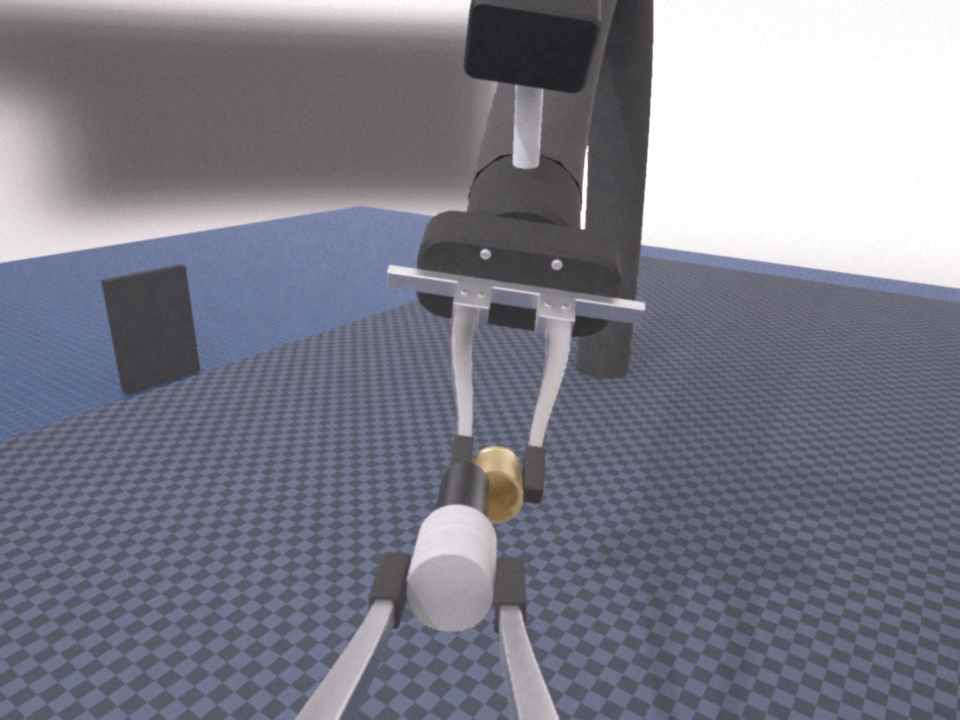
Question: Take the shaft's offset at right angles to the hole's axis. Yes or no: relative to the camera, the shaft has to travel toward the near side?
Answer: No

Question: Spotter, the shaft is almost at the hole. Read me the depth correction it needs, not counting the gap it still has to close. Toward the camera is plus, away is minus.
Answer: -4.9 mm

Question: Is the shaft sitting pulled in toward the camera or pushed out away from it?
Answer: Pulled in toward the camera, 4.9 mm.

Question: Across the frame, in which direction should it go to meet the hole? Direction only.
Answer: right

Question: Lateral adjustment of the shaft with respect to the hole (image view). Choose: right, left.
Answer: Right

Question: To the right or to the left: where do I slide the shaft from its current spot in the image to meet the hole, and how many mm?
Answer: To the right, 10.6 mm
